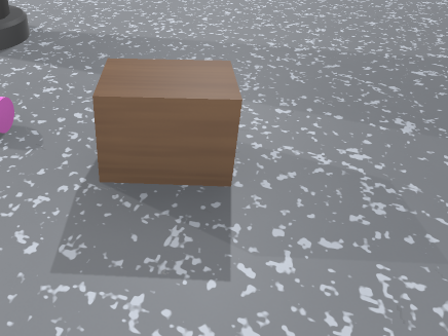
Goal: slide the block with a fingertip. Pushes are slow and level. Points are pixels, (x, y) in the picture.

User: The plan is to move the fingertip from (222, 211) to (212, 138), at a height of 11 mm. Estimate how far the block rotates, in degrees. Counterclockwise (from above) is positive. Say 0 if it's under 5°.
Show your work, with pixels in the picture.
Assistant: In the picture, it goes mostly up.
The center of mass is at (166, 119). Projected to the push's height, it's at (166, 140).
The push's line passes right of the center of mass.
Pushing up, right of the center of mass, turns it counterclockwise.
Answer: 49
